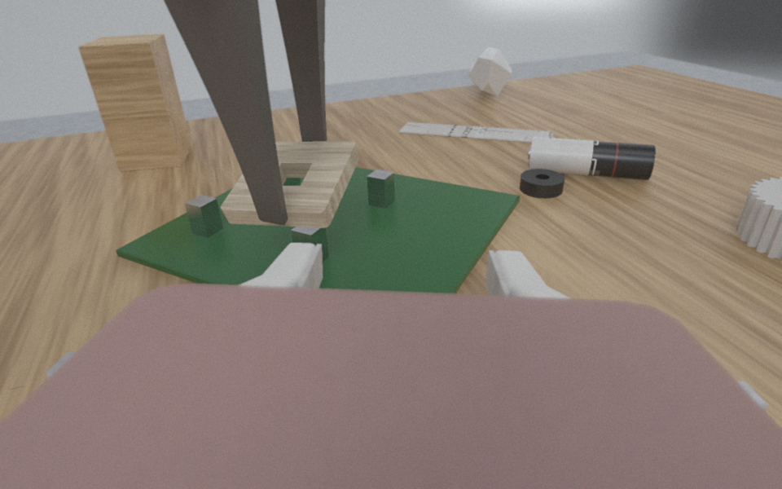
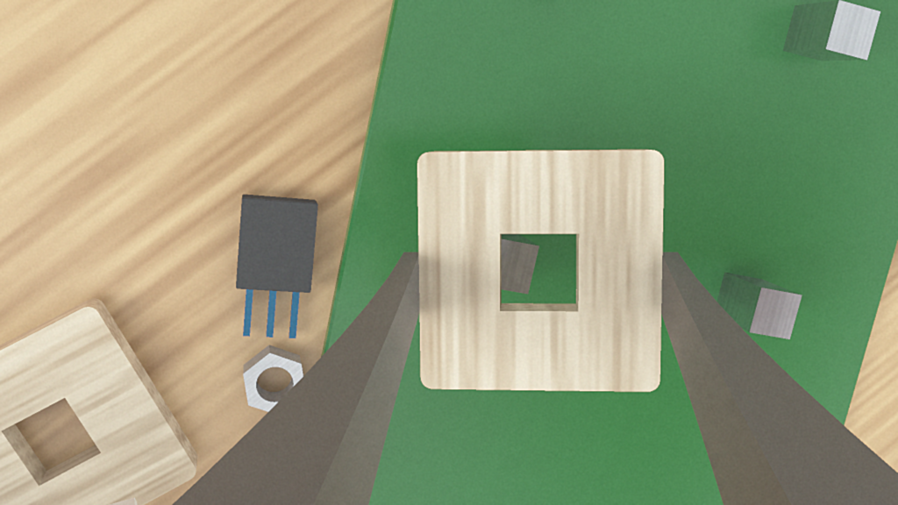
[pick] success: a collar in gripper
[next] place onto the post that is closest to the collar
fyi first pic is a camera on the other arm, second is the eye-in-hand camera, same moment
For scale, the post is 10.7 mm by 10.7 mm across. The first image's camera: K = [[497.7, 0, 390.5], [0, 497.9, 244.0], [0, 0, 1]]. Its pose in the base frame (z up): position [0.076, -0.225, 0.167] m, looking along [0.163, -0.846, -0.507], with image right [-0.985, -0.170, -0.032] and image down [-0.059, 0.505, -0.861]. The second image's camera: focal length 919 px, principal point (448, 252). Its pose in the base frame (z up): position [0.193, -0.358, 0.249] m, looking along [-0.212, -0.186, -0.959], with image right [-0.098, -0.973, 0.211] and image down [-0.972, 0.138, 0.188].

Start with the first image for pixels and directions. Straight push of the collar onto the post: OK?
Not yet. Tilt the collar's back end 11° to the right and 13° further from the camera, pivoting on its leading end. Twist it 13° clockwise, as seen from its back end. Move the collar 3 mm to the right and 2 mm nearer to the camera. Then push it straight on.

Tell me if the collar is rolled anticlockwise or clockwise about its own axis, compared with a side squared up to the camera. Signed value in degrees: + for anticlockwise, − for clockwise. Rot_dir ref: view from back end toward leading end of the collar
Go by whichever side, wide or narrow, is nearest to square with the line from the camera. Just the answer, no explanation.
-35
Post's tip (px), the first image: (308, 227)
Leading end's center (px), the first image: (296, 188)
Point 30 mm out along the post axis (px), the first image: (299, 162)
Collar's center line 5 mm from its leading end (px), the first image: (292, 179)
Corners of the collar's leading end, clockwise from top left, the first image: (269, 156), (360, 156), (328, 228), (226, 223)
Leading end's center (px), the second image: (538, 266)
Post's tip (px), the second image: (510, 265)
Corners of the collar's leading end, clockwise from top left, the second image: (422, 151), (658, 149), (654, 380), (425, 377)
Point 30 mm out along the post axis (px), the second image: (555, 299)
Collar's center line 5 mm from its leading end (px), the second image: (538, 270)
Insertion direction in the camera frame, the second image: [-0.21, -0.19, 0.96]
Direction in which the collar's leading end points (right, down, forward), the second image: [0.09, -0.13, 0.99]
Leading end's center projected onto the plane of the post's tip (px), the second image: (513, 249)
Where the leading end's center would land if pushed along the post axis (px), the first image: (301, 225)
